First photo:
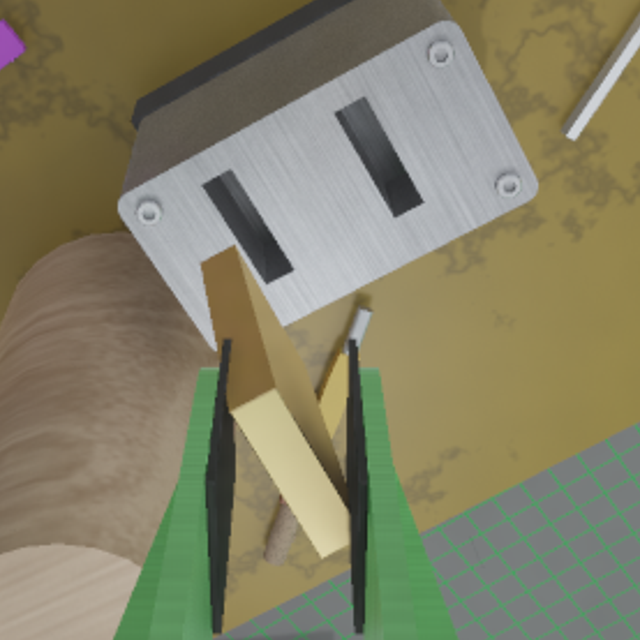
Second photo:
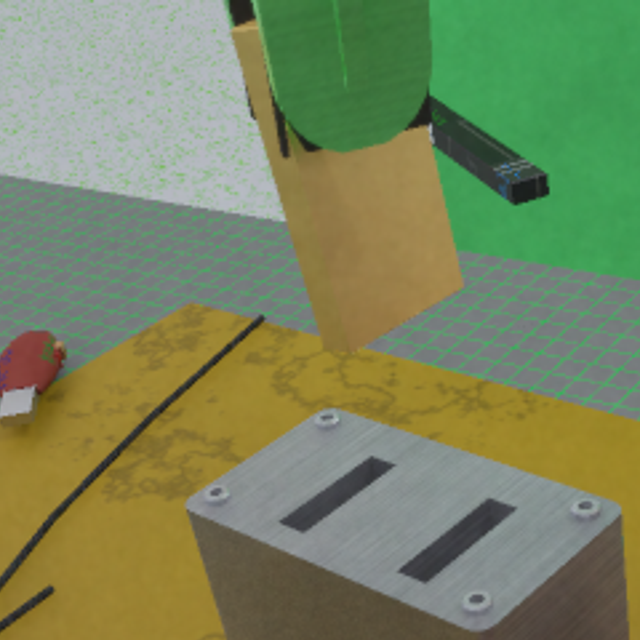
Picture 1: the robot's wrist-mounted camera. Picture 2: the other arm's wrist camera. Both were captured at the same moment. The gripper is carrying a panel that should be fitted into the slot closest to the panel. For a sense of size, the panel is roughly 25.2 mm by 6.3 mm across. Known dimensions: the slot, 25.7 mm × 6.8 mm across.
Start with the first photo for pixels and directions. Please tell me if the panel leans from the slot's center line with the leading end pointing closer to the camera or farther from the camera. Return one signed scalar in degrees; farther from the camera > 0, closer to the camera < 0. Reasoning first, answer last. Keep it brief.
If it were straight, the panel would be seen about 29° from end-on
It's seen about 26° from end-on
Its rear end leans 29 - 26 = 3° closer to the camera, so its leading end points farther from the camera
Answer: +3
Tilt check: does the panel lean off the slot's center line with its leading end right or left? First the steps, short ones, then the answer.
Leading end at [253, 315]
30 mm back along its center line: [280, 409]
If it were straight, that would be at [255, 420]
The difference has a component of 25.1 px right
At about 7.29 px/mm, that's 25.1 / 7.29 = 3.4 mm
Its rear end leans asin(3.4 / 30) = 7° that way, so its leading end points left
Answer: left
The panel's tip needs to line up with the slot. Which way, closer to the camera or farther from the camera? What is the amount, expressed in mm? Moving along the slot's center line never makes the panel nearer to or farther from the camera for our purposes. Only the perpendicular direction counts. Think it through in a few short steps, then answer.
The first photo: leading end at [253, 315], slot at [249, 228]
The second photo: leading end at [395, 317], slot at [458, 539]
Let g be the gap along the axis, d the offset away from the first photo's camera, and s the offset to the right in the first photo
s ≈ 0.7 mm
In the first photo it looks 14.1 mm out along the axis: 0.41 g + 0.91 d = 14.1
In the second photo it looks 35.5 mm out along the axis: 0.82 g + 0.15 d + 0.55 s = 35.5
Solving: g = 43.6 mm, d = -4.1 mm
Answer: farther, 4.1 mm
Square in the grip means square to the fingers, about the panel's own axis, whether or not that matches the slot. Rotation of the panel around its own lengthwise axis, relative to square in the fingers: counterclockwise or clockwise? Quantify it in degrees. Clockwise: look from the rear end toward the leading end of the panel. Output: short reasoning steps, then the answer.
Across its leading end, its midline runs from [236, 324] to [271, 306]
Square in the fingers, that would run from [234, 316] to [273, 313]
So it's rolled about 26° counterclockwise
Answer: counterclockwise, 26°
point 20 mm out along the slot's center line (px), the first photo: [249, 273]
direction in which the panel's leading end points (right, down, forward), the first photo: [-0.16, -0.35, 0.92]
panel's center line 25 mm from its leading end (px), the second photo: [353, 157]
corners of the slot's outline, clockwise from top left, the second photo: [396, 571], [488, 497], [518, 508], [425, 583]
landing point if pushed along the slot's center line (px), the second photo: [434, 544]
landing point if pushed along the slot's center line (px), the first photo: [252, 208]
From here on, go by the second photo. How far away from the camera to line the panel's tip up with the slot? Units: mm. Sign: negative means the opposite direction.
+0.5
